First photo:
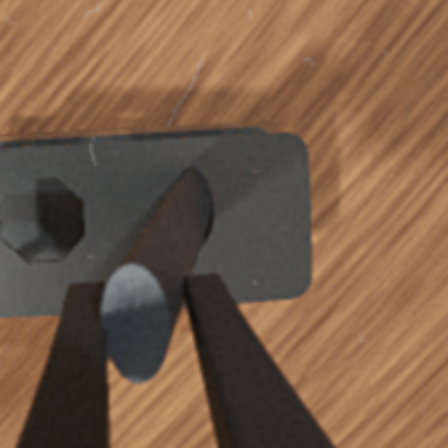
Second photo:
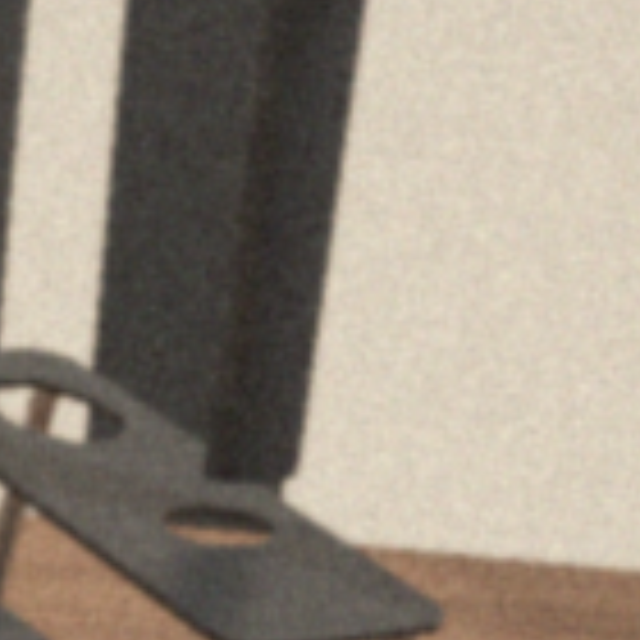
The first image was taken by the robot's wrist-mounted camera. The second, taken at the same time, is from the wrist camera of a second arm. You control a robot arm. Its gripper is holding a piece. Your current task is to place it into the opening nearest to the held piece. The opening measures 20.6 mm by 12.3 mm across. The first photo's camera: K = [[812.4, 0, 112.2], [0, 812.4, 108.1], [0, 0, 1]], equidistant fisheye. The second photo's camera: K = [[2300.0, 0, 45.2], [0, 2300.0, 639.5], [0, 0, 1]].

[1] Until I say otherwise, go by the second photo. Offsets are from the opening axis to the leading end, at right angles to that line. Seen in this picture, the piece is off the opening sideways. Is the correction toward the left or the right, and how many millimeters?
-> Toward the left, 2.1 mm
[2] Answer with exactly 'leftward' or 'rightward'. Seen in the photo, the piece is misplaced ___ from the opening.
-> rightward
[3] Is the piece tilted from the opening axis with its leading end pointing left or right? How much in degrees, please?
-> Right, 10°
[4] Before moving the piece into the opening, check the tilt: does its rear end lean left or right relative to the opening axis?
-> Left
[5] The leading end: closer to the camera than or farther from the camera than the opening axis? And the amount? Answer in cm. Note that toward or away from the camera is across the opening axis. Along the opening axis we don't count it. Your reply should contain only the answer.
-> Farther, 0.31 cm
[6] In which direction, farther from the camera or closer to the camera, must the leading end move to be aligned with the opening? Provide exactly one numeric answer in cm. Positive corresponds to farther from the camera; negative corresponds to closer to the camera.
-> -0.31
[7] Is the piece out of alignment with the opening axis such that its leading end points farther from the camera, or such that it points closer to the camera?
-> Closer
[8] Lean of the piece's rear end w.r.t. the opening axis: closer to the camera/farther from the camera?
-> Farther
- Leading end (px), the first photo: (192, 201)
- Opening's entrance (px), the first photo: (191, 211)
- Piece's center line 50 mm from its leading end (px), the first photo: (171, 247)
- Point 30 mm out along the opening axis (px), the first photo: (204, 229)
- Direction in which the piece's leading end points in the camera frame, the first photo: [0.18, -0.07, 0.98]
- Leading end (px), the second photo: (251, 473)
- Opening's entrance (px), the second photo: (219, 524)
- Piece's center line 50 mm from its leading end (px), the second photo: (298, 131)
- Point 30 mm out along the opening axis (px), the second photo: (280, 337)
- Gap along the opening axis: 0.81 cm
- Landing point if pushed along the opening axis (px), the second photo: (235, 522)
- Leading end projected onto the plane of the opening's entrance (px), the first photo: (189, 198)
